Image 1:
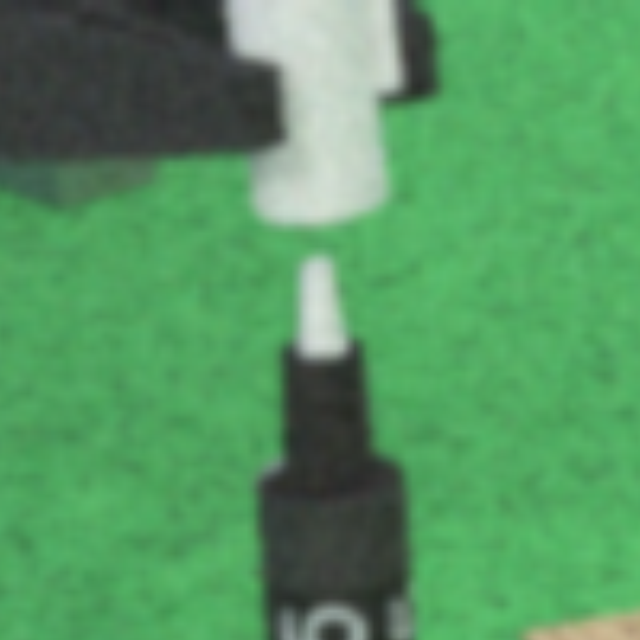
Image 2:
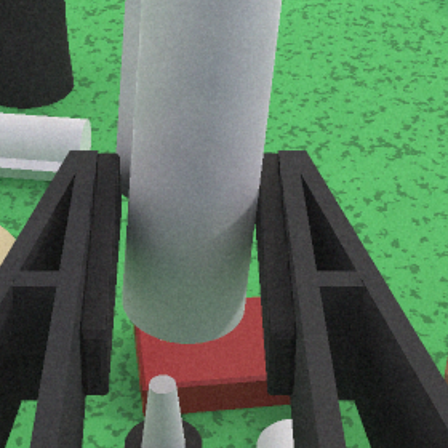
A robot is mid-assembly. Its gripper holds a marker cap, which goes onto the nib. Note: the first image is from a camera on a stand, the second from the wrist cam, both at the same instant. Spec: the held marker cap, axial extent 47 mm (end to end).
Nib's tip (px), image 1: (316, 264)
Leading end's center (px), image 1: (321, 201)
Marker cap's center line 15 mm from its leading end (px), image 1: (299, 34)
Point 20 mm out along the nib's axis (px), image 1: (302, 39)
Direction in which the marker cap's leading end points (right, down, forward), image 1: [0.11, 0.82, 0.56]
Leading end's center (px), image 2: (183, 303)
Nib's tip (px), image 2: (162, 384)
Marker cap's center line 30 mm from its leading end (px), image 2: (209, 27)
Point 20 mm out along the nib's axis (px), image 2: (160, 212)
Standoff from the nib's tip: 6.8 mm
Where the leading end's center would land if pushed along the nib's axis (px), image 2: (183, 358)
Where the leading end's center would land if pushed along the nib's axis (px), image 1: (326, 277)
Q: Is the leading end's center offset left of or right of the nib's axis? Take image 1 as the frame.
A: Right
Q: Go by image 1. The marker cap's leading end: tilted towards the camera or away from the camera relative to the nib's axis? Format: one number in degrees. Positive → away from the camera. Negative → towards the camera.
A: 3
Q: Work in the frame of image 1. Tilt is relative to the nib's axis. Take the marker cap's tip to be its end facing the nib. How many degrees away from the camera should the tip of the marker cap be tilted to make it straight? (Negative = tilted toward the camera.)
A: -3°
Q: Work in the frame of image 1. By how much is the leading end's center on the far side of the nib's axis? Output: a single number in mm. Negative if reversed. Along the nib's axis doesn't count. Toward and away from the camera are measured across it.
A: -4.0
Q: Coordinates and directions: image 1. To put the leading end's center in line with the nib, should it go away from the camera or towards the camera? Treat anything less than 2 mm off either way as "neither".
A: Away
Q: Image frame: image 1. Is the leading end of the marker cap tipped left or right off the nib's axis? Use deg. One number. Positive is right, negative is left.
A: 4
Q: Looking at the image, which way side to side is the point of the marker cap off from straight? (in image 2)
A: Left
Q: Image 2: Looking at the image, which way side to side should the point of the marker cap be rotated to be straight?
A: Right
